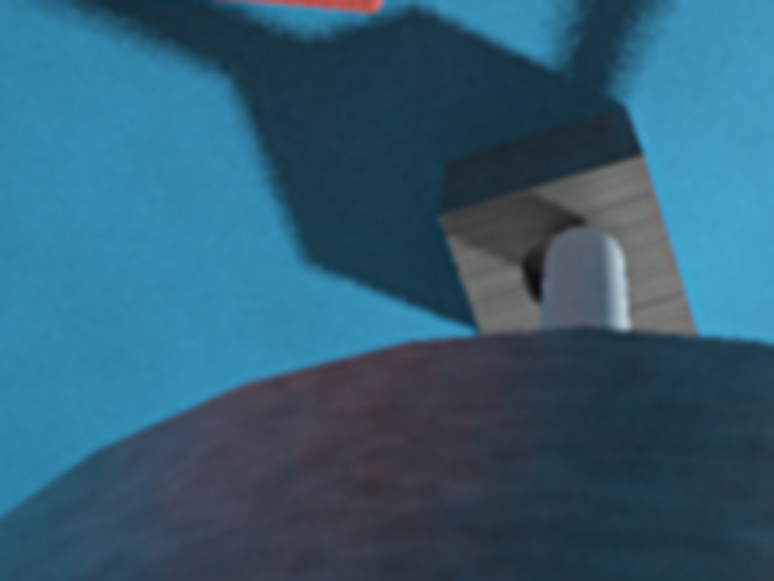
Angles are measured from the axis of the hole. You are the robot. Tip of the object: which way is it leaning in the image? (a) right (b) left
a
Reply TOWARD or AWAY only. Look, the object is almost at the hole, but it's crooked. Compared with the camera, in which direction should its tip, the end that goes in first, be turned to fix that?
TOWARD
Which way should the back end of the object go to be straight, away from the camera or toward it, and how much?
Away from the camera, 3 degrees.
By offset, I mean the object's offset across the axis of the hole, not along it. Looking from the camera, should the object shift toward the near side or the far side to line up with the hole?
Far side
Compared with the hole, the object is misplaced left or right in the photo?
Right
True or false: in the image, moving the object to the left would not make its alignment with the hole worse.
True
